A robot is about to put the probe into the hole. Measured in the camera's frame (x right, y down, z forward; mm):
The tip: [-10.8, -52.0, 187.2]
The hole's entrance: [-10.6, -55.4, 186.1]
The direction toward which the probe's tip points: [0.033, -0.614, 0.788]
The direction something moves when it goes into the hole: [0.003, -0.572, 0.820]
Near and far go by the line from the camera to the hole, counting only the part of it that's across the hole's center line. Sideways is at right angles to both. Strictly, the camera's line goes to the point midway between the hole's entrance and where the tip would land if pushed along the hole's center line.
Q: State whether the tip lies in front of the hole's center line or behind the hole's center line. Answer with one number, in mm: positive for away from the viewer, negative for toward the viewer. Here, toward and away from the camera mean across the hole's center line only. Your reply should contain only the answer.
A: 3

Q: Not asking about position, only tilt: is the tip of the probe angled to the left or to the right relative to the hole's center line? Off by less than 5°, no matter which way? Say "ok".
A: ok

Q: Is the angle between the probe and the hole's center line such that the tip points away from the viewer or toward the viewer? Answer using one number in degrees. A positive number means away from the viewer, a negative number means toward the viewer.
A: -3
